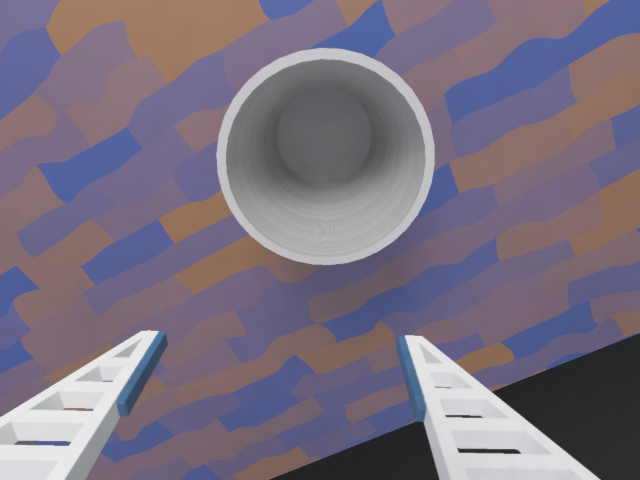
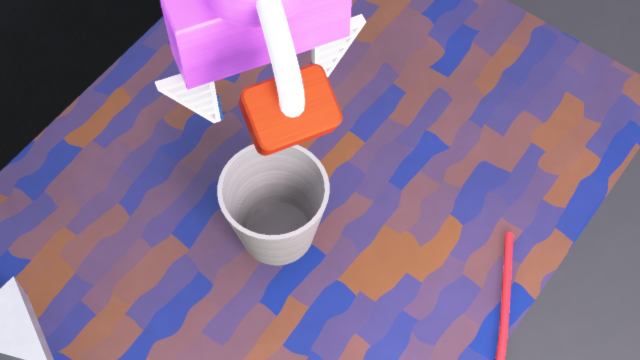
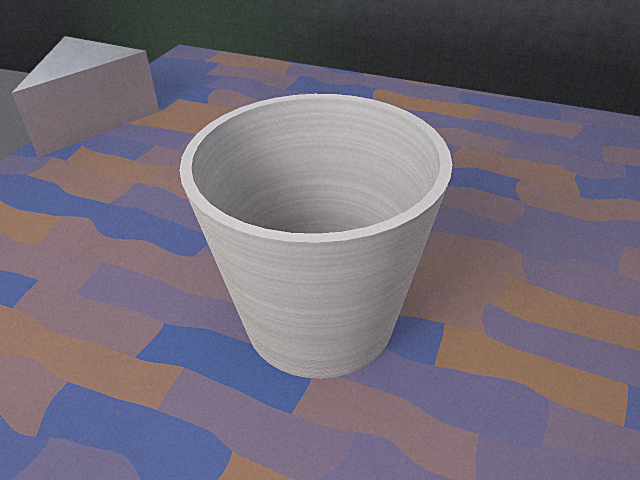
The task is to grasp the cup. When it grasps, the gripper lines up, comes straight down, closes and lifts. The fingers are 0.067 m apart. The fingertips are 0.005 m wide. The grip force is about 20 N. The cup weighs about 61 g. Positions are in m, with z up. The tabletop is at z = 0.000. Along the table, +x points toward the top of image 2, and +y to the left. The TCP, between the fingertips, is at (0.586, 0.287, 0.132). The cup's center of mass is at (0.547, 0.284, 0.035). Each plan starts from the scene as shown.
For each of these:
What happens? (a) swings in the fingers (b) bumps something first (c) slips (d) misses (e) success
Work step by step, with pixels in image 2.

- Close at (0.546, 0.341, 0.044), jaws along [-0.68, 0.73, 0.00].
Open fingertips: (167, 236) and (234, 183)
Their height above the table: 0.044 m
Way in: a finger hits the cup at (231, 160).
Answer: b

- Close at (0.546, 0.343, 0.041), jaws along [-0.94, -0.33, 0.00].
Open fingertips: (187, 175) and (211, 248)
Their height above the table: 0.041 m
Way in: clear.
Between the pads: nothing. They close 0.012 m to the side of it.
Answer: d
